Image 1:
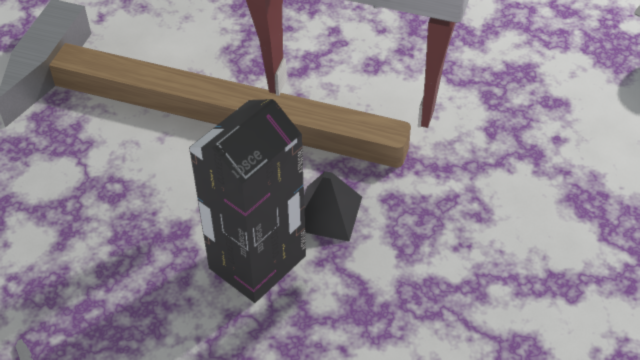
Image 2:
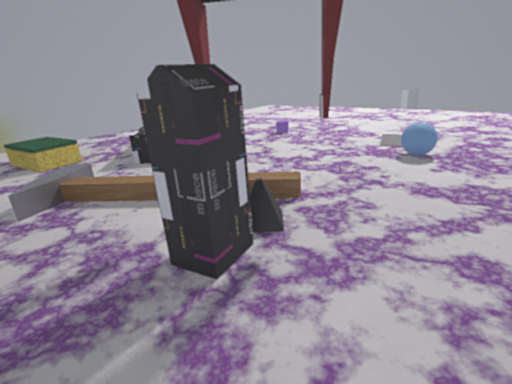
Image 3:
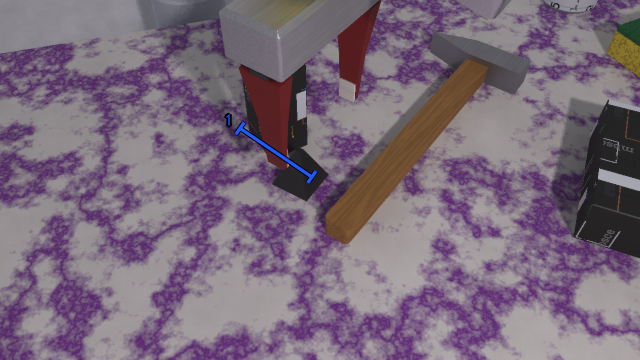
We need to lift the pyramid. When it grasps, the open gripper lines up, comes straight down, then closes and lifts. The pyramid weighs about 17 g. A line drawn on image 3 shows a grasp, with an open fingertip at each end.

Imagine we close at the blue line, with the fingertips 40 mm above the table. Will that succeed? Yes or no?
No
